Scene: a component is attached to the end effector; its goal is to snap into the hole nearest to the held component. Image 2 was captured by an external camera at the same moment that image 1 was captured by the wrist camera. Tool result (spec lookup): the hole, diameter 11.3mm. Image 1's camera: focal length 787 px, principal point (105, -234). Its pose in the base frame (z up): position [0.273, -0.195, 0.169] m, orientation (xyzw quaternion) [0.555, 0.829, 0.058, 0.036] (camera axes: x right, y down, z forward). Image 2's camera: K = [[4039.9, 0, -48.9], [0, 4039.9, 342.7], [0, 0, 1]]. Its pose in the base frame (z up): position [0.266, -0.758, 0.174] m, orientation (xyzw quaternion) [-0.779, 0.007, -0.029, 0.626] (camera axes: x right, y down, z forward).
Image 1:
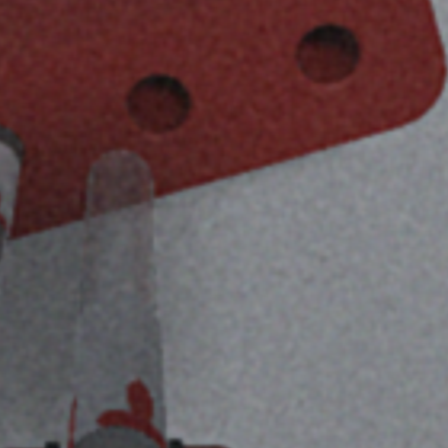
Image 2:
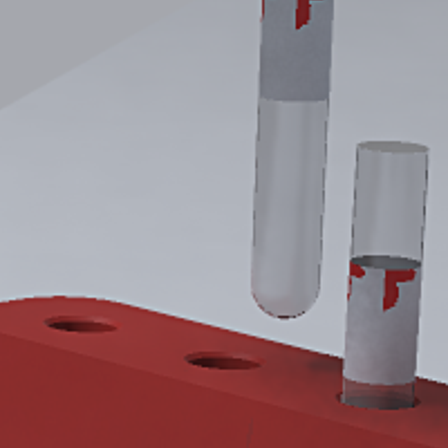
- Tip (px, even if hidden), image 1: (120, 166)
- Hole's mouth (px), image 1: (158, 106)
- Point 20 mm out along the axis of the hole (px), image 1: (168, 181)
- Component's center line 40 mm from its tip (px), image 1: (118, 374)
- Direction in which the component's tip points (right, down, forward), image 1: [0.03, -0.11, 0.99]
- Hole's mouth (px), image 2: (225, 360)
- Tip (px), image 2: (284, 317)
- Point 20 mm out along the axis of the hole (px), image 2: (231, 232)
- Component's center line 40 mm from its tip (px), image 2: (295, 58)
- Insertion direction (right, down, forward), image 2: [-0.04, 0.98, 0.21]
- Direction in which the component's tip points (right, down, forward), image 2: [-0.02, 0.97, 0.25]
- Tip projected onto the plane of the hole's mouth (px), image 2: (281, 367)
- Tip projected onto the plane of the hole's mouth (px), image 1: (119, 138)
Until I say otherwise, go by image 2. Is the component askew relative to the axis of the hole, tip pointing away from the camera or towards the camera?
Away
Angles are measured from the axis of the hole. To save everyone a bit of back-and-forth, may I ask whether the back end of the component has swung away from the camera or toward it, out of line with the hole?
Toward
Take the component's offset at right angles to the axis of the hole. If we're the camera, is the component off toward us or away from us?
toward us
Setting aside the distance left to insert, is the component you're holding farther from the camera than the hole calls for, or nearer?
Nearer
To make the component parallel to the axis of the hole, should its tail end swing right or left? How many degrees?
Right, 1°
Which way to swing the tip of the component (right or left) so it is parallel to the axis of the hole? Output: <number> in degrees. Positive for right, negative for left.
-1
